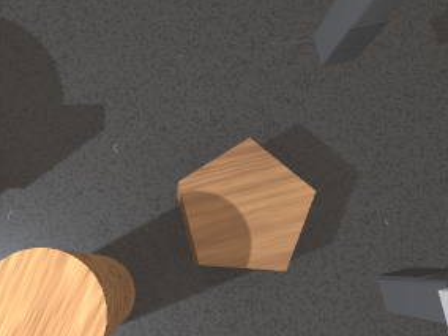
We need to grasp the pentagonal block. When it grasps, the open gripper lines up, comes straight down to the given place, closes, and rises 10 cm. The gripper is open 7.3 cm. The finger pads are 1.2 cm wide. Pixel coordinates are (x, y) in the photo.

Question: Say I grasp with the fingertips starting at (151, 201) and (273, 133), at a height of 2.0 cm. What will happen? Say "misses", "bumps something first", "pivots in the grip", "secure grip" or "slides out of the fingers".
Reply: secure grip
